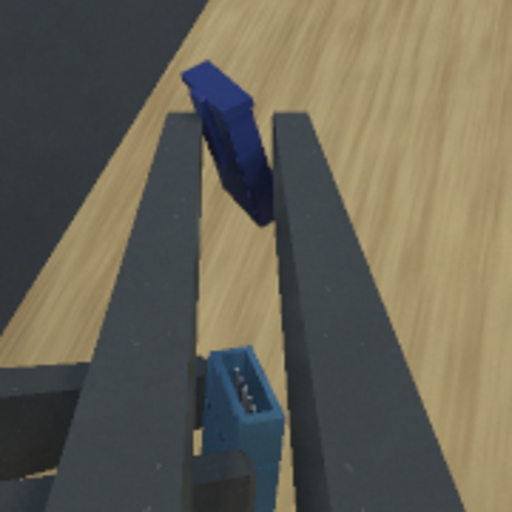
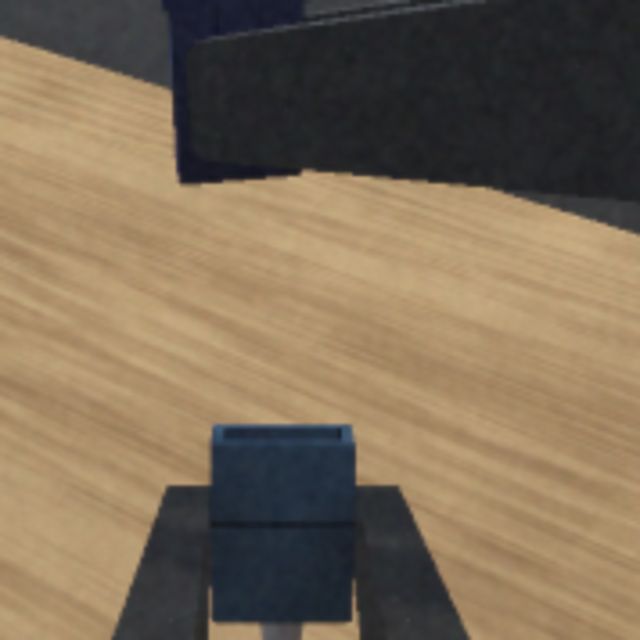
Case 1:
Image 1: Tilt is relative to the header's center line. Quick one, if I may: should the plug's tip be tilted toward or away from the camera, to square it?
Toward
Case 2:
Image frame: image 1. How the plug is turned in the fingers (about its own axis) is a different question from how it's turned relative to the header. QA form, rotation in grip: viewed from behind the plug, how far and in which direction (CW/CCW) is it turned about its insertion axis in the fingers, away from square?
26° CCW
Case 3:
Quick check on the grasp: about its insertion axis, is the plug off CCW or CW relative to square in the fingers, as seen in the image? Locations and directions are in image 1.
CCW
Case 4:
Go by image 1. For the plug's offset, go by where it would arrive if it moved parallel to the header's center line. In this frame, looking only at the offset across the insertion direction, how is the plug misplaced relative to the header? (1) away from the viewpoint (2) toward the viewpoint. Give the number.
1
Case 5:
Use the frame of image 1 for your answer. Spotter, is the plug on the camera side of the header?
No
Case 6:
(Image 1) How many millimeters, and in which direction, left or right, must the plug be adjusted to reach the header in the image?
1.8 mm, right
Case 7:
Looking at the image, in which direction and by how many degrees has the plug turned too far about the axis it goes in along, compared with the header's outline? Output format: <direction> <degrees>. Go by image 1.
counterclockwise 8
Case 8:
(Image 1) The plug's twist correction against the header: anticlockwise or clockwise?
The twist correction is clockwise.
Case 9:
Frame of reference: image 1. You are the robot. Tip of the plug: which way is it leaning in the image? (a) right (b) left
a
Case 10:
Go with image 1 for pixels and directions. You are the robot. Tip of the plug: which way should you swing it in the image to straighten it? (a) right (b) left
b
